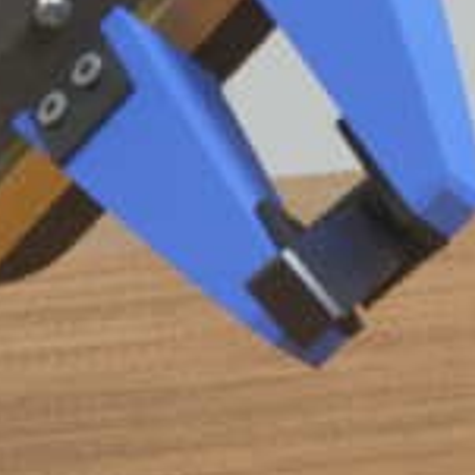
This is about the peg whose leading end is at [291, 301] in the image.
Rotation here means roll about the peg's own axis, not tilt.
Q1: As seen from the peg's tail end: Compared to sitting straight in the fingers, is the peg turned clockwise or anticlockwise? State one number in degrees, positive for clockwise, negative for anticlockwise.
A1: -5
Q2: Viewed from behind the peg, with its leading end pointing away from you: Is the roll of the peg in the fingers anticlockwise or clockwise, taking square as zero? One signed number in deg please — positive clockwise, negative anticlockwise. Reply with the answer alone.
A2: -5
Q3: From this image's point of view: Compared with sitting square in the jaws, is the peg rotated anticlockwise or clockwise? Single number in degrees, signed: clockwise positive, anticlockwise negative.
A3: 5
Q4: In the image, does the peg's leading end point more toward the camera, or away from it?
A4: toward
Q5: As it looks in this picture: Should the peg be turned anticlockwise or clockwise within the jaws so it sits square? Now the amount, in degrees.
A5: anticlockwise, 5°
